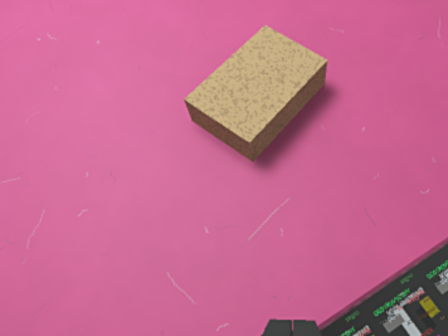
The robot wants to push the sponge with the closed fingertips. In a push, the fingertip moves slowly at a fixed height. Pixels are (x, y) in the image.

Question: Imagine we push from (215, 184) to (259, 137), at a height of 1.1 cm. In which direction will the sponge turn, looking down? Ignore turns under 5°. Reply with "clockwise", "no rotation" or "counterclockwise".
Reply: counterclockwise
